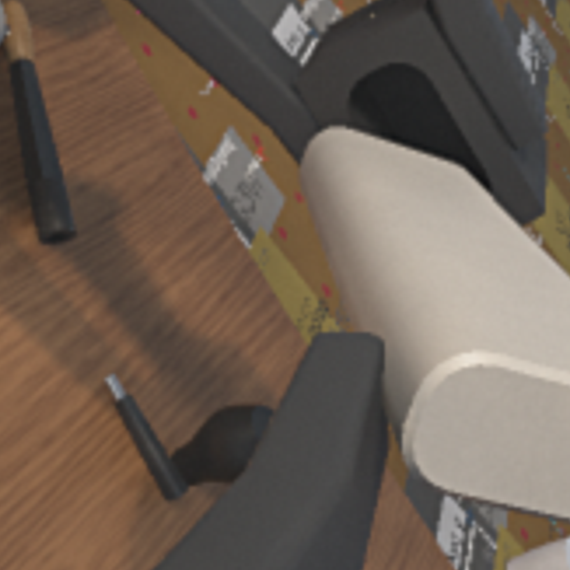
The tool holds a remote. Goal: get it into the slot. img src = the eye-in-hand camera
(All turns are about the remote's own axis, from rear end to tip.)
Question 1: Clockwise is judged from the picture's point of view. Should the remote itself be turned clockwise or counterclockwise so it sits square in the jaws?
counterclockwise

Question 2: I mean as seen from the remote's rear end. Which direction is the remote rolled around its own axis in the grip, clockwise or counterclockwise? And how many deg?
clockwise, 20 deg
